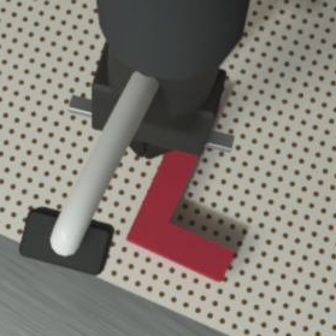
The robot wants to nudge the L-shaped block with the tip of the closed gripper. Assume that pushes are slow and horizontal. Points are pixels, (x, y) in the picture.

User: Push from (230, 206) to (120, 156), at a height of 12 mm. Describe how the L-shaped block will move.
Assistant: It slides, and turns counterclockwise by about 35° (seen from above).
